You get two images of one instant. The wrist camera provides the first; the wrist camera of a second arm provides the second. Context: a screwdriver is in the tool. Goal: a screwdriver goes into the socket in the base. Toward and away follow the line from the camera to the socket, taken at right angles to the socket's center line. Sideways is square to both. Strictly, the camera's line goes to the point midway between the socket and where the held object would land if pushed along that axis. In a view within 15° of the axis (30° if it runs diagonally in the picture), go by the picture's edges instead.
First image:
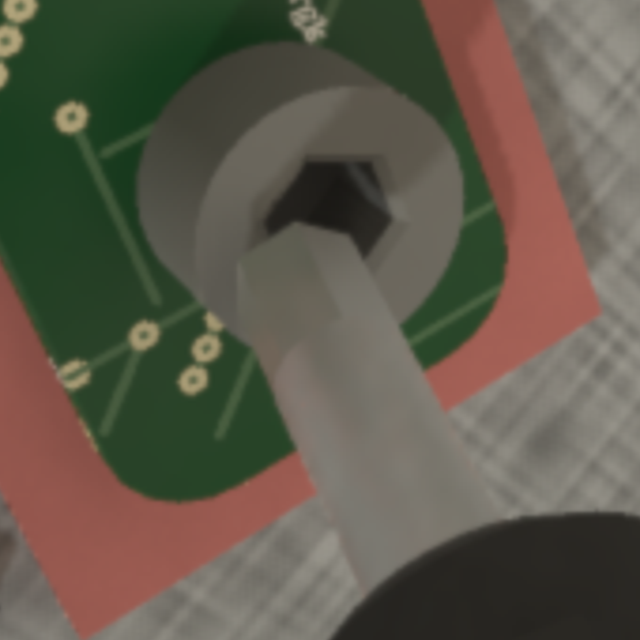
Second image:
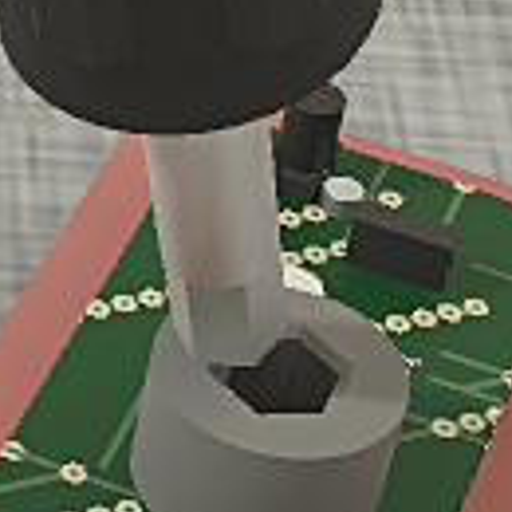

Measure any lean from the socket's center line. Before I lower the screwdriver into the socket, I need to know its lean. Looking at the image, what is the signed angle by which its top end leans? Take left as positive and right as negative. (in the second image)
12.1°
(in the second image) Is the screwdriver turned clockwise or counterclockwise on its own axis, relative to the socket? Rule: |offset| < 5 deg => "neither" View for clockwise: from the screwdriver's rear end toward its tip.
clockwise
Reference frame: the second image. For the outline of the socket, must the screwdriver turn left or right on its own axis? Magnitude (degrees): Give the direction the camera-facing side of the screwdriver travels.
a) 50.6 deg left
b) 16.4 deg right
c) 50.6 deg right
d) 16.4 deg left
b
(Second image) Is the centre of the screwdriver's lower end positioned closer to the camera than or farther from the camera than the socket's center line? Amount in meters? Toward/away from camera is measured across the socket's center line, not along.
0.0006 m farther
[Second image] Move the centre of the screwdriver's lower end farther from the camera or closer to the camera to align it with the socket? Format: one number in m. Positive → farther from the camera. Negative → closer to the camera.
-0.0006
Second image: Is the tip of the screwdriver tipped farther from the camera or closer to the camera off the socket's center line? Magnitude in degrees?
12.9 deg farther
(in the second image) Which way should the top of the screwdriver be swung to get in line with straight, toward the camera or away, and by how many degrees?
Away from the camera, 12.9°
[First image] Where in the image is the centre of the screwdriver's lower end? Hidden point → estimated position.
(291, 268)
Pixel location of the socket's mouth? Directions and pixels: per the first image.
(334, 224)
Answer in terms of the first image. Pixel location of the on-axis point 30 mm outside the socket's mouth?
(561, 409)
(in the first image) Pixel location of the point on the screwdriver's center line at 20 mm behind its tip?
(398, 487)
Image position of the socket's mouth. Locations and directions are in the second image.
(280, 368)
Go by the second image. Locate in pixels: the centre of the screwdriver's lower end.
(231, 330)
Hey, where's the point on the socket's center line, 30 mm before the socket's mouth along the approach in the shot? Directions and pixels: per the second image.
(364, 36)
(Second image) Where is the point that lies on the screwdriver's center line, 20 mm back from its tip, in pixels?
(208, 148)
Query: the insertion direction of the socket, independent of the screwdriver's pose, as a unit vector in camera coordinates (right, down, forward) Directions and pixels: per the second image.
[-0.03, 0.72, 0.70]
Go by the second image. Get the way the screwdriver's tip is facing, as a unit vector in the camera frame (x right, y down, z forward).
[0.24, 0.59, 0.77]
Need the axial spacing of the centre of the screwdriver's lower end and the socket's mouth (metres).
0.0021
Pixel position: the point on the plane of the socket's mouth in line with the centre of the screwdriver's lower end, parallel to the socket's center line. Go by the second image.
(226, 350)
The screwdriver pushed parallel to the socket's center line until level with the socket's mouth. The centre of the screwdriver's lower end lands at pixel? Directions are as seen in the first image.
(278, 257)
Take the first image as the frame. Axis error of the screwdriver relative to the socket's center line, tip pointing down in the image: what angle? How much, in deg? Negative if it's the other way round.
-14.7
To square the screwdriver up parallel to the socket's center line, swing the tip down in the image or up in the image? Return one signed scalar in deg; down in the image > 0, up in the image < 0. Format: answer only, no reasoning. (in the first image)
14.7
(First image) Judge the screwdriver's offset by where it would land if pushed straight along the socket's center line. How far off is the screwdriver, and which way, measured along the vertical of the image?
3.9 mm toward the bottom
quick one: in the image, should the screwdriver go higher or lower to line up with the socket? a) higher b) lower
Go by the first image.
a
